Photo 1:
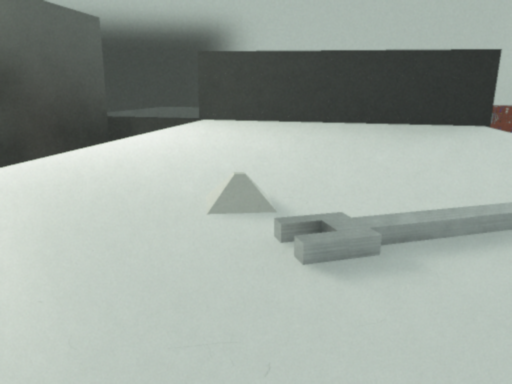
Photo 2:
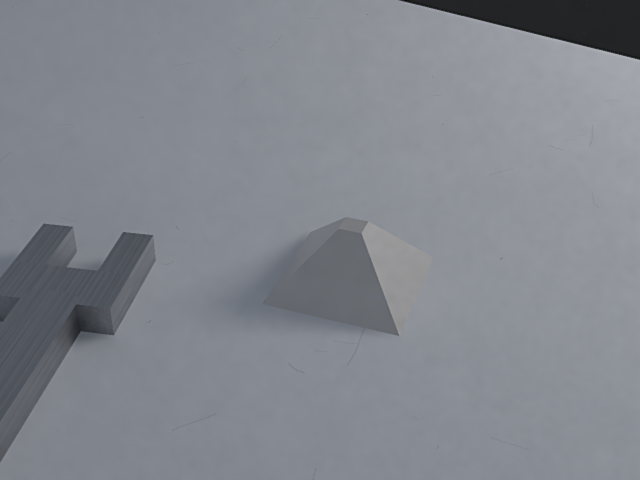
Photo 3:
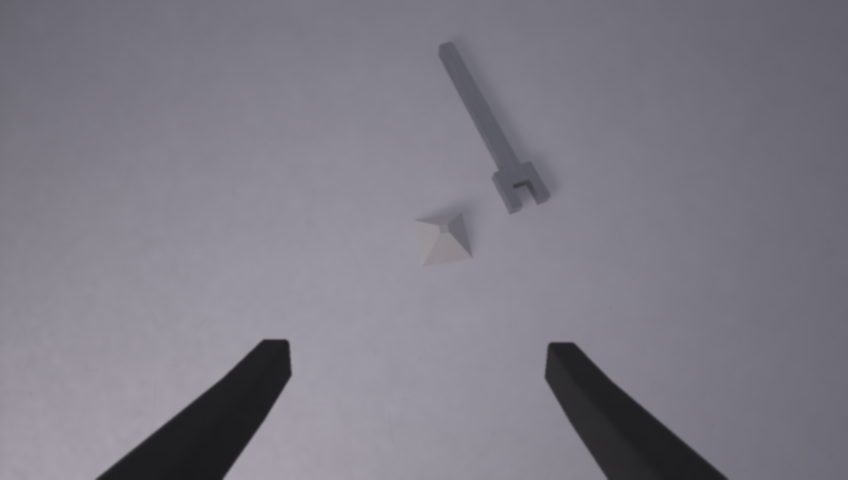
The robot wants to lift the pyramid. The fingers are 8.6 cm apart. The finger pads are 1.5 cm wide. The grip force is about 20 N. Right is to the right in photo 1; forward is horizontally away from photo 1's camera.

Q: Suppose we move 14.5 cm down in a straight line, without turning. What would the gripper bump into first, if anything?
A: Nothing
